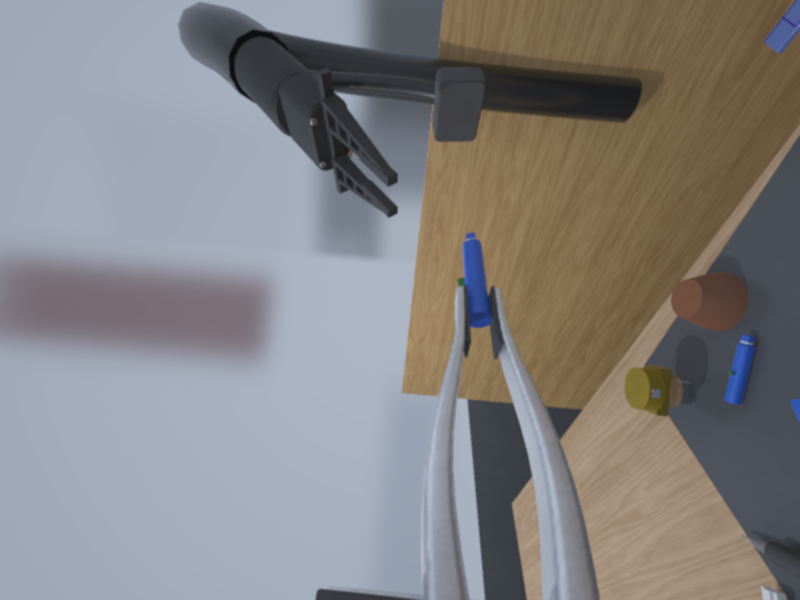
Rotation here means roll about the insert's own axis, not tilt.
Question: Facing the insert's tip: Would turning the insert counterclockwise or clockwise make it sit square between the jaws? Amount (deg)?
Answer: 19 degrees counterclockwise
